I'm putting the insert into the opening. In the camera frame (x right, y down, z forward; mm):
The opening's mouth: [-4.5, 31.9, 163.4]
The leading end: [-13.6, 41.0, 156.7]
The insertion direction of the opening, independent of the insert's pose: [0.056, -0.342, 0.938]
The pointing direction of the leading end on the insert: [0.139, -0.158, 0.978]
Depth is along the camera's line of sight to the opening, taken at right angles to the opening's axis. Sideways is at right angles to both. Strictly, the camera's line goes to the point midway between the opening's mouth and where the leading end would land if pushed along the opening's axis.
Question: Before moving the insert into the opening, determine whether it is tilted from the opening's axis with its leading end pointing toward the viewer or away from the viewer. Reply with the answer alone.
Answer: away
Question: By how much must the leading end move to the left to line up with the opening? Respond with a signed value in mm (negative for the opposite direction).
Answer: -7
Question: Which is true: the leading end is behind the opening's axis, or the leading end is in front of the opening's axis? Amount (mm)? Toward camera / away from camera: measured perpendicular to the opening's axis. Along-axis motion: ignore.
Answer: behind, 8 mm
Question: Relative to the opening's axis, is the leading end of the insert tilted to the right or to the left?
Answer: right
